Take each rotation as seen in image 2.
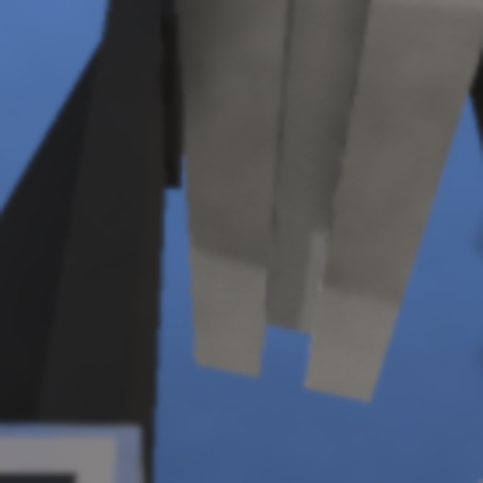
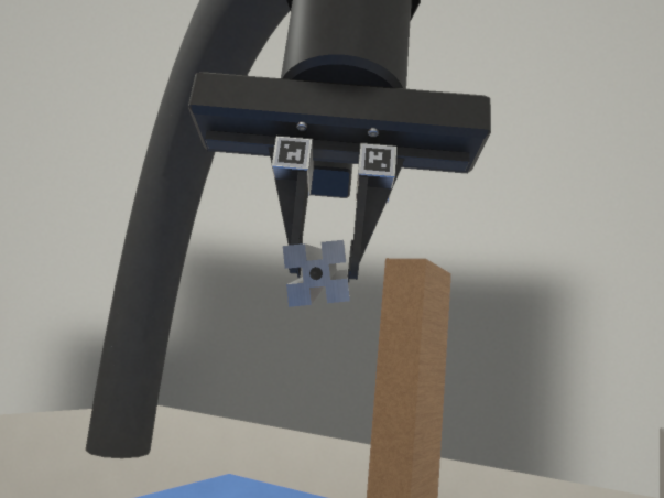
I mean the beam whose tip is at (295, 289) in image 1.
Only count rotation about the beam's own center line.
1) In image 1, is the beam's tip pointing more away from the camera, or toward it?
away
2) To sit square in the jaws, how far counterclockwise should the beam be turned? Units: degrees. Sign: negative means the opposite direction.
-11
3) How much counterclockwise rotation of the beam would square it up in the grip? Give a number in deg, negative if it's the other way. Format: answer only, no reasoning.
-11
